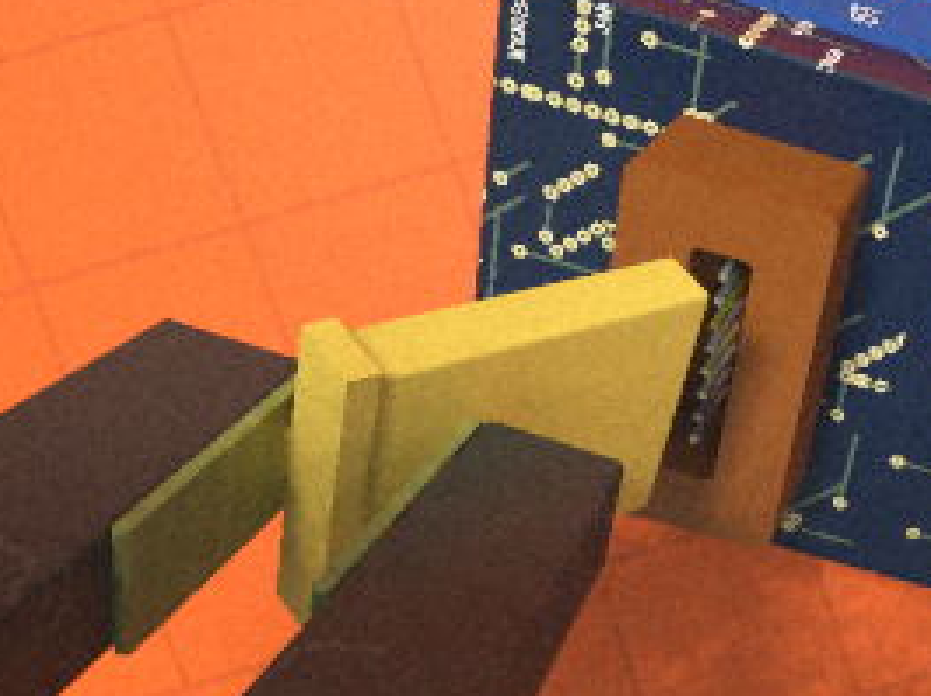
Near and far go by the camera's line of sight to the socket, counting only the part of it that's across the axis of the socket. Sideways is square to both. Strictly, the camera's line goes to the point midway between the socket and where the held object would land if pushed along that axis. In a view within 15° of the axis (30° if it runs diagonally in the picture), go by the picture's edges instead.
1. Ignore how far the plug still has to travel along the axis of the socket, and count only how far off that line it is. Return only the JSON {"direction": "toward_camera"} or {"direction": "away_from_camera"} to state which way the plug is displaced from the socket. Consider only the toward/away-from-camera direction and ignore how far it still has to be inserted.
{"direction": "toward_camera"}
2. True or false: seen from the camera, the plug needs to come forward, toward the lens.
False
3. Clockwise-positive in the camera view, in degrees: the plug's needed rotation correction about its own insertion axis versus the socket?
-8°
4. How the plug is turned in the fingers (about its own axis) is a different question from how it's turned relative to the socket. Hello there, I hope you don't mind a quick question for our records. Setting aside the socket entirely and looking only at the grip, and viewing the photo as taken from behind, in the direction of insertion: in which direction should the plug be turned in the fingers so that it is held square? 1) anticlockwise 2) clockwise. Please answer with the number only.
1
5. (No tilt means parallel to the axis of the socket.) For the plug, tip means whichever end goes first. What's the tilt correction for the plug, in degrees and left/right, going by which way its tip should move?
32° left
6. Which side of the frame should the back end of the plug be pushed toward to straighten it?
Right
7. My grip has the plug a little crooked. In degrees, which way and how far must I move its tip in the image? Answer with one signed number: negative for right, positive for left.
32°
